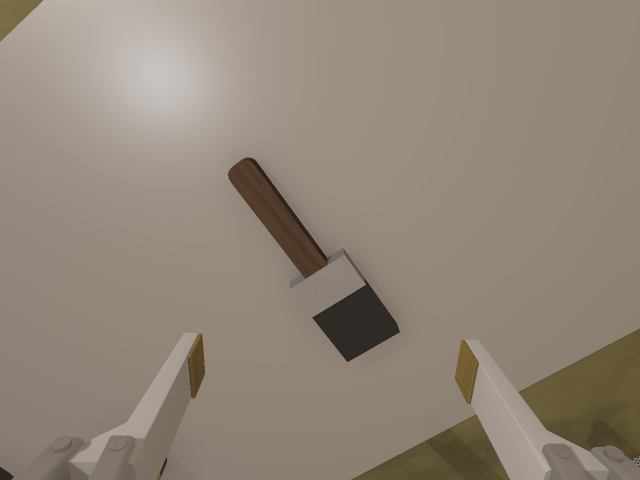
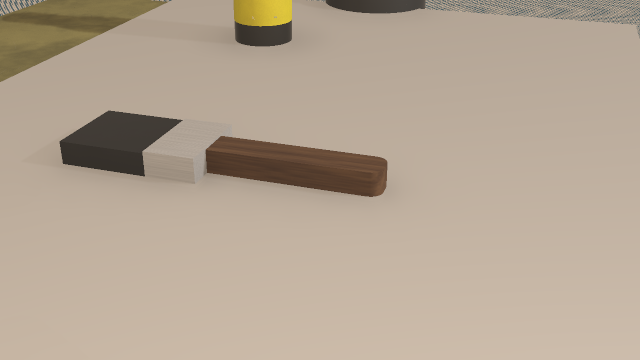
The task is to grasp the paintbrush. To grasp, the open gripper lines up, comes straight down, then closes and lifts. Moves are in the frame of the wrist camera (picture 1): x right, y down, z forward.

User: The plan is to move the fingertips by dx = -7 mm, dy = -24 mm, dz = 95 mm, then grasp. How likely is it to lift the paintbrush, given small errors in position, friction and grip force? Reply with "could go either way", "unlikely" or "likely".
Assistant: could go either way
